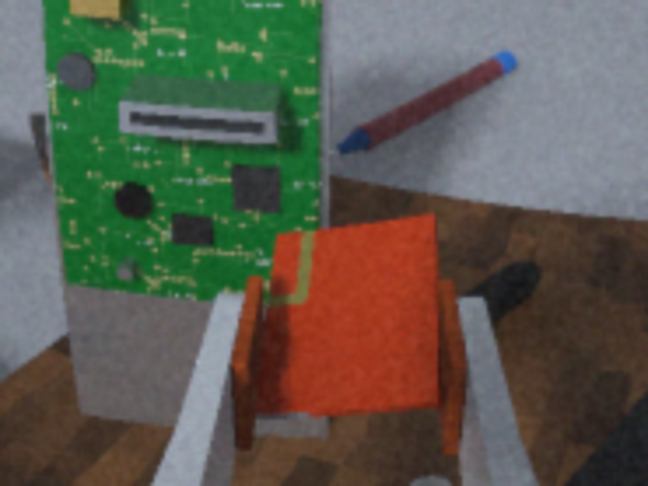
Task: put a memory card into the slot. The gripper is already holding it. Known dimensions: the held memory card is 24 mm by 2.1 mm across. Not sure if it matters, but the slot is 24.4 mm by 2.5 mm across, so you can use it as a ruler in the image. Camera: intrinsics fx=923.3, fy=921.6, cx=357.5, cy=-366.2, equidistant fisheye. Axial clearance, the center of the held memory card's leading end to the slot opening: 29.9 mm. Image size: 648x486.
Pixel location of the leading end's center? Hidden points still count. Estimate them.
(356, 228)
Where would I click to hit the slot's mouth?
(196, 123)
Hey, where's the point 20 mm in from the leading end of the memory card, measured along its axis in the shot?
(350, 338)
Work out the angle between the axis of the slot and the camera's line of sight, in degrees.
28 degrees
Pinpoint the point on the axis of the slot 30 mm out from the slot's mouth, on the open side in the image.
(163, 204)
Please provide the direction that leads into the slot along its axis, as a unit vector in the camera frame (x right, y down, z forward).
[0.00, 0.09, 1.00]
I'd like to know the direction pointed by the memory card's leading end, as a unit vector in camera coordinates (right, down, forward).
[0.04, -0.28, 0.96]
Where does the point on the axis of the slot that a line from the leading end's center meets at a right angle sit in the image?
(163, 204)
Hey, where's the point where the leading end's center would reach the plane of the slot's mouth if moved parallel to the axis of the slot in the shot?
(357, 143)
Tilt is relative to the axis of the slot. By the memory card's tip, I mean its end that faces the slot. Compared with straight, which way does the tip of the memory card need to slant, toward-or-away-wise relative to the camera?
Away from the camera
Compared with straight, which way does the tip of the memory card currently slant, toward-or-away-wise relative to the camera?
Toward the camera
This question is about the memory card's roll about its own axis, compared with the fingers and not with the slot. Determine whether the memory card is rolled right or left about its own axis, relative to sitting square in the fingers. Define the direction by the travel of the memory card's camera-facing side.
Left
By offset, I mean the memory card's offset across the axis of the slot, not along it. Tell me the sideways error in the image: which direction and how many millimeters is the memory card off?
Right, 28.6 mm
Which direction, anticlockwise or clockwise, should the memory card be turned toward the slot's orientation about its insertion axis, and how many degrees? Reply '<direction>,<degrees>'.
clockwise,17
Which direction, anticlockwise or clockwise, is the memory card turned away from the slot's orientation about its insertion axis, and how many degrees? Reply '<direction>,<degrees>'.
anticlockwise,17
